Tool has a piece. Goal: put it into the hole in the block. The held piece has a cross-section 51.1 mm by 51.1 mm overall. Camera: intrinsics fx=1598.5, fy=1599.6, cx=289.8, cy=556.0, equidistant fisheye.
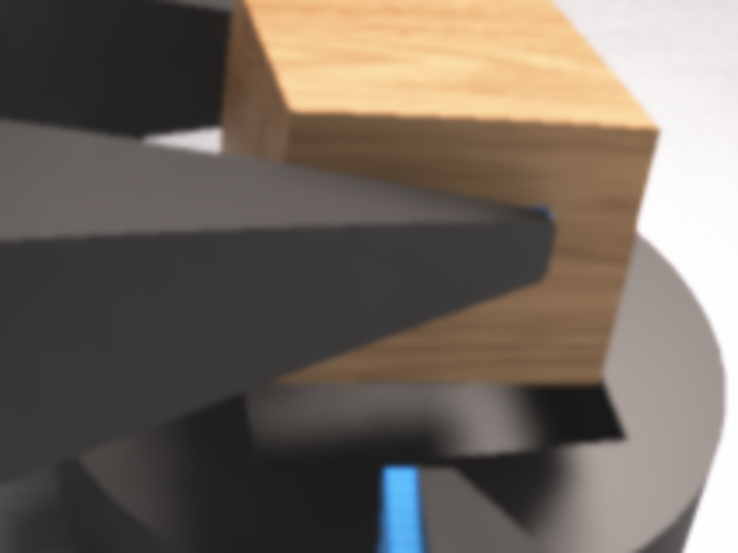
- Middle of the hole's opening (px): [410, 329]
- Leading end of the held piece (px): [396, 292]
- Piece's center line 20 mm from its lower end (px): [414, 178]
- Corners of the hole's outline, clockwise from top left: [213, 231], [533, 211], [628, 441], [259, 473]
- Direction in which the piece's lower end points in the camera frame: [-0.10, 0.77, 0.63]
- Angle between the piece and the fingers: 90 deg
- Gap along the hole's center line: 8.5 mm
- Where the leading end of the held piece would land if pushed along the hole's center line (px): [392, 332]
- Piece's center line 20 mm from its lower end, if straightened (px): [406, 190]

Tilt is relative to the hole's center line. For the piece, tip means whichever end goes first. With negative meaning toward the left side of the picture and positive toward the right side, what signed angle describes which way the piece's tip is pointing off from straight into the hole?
-3°

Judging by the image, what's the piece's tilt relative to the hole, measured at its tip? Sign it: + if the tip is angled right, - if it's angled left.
-3°

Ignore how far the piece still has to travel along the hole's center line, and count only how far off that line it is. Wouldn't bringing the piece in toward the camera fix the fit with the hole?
No

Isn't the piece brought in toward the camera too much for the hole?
Yes

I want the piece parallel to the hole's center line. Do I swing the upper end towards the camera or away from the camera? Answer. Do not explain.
Towards

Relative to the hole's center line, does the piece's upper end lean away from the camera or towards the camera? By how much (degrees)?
11 deg away
